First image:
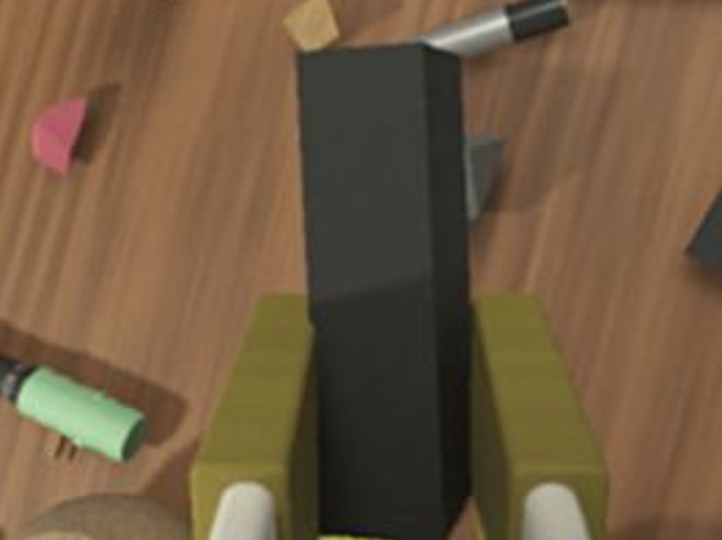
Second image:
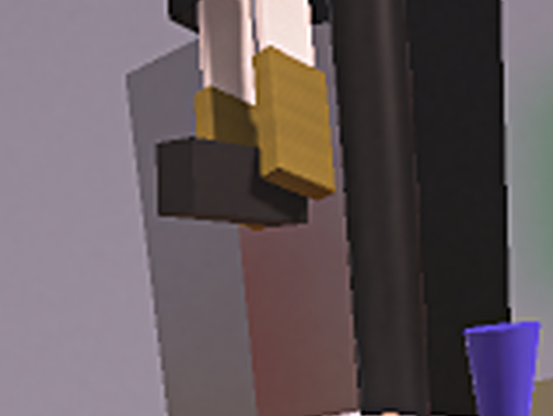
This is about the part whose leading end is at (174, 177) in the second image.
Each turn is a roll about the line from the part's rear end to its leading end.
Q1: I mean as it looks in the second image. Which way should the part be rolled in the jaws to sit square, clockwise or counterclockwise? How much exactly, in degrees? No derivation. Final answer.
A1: 16° counterclockwise
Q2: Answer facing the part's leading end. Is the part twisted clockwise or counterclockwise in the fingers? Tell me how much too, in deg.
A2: 16° clockwise
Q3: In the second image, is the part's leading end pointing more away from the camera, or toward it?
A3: toward
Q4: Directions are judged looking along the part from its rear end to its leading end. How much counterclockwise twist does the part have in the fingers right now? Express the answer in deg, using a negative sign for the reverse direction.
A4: 16
